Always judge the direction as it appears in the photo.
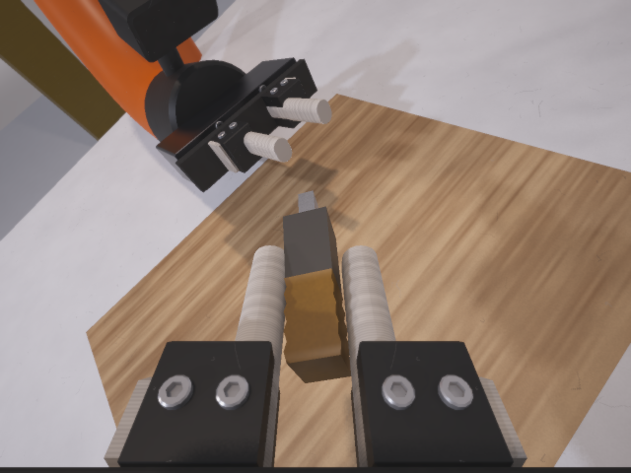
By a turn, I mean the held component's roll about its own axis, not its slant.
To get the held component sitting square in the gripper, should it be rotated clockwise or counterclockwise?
Clockwise
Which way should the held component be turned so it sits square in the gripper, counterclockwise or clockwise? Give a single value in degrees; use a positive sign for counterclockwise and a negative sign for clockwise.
-14
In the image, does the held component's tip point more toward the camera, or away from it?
Away
